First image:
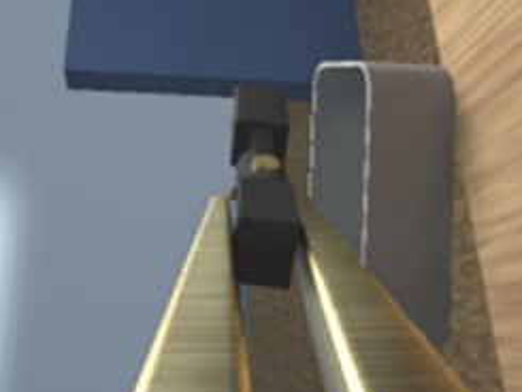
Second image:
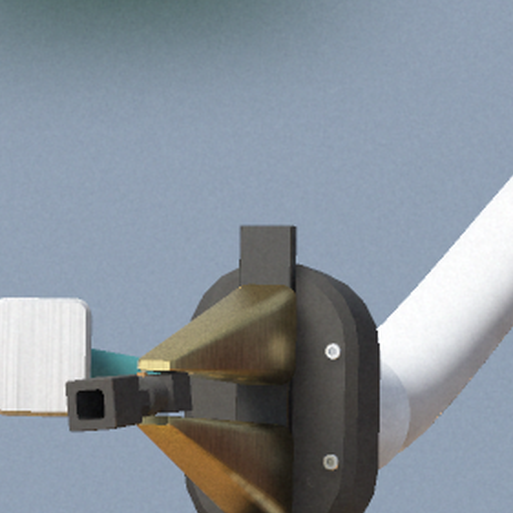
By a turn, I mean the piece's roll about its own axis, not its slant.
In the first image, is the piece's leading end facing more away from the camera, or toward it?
away
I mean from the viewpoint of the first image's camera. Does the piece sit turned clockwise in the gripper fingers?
yes
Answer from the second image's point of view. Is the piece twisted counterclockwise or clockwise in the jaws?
counterclockwise
